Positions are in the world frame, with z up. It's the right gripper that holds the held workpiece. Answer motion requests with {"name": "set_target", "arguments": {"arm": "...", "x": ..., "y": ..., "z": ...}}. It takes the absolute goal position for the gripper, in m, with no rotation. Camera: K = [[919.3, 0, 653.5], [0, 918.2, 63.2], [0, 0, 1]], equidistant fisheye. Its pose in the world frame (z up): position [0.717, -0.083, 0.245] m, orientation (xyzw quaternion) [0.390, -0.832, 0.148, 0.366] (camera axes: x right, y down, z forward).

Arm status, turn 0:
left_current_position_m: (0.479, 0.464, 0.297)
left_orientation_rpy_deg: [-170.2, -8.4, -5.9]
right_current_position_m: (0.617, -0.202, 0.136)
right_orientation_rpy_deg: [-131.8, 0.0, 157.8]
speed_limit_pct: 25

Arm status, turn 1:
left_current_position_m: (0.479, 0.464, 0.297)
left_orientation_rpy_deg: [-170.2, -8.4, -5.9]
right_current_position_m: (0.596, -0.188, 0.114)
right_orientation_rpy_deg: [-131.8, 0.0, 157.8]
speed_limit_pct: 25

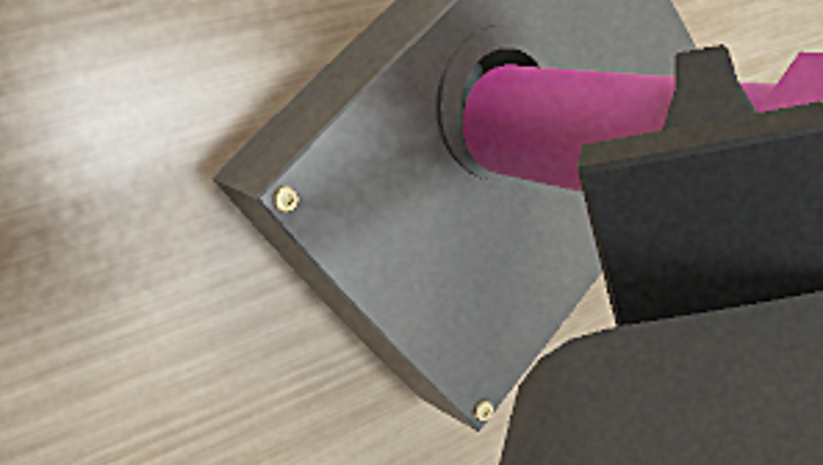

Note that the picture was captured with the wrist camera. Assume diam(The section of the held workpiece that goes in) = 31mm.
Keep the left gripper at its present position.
{"name": "set_target", "arguments": {"arm": "left", "x": 0.479, "y": 0.464, "z": 0.297}}

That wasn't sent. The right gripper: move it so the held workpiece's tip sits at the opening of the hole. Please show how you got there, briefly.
Now at (0.596, -0.188, 0.114)
Move by (0.002, -0.004, -0.003)
x: 0.596 + 0.002 = 0.598
y: -0.188 - 0.004 = -0.192
z: 0.114 - 0.003 = 0.111
So: {"name": "set_target", "arguments": {"arm": "right", "x": 0.598, "y": -0.192, "z": 0.111}}

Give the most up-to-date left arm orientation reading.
[-170.2, -8.4, -5.9]

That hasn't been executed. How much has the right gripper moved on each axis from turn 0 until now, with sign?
(-0.021, 0.014, -0.022)
